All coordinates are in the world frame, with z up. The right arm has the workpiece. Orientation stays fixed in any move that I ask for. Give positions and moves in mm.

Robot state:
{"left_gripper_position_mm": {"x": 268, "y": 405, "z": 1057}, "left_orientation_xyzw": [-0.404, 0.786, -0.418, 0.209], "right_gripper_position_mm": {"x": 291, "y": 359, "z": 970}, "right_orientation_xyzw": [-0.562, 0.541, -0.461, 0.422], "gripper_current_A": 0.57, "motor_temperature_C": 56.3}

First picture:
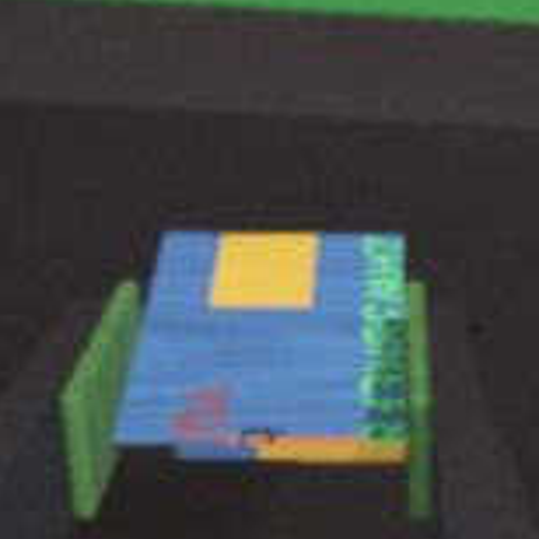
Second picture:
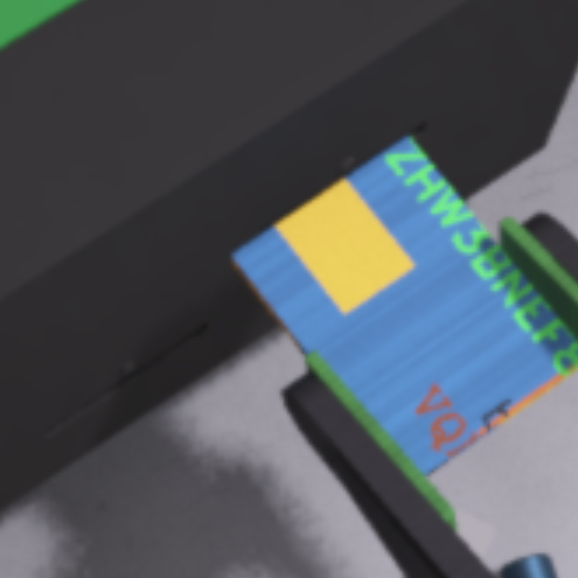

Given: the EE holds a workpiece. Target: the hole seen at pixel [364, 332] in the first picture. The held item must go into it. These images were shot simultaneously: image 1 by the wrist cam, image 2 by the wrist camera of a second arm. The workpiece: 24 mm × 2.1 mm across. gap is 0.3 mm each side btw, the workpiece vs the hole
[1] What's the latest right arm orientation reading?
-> [-0.562, 0.541, -0.461, 0.422]

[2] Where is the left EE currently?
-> {"x": 268, "y": 405, "z": 1057}
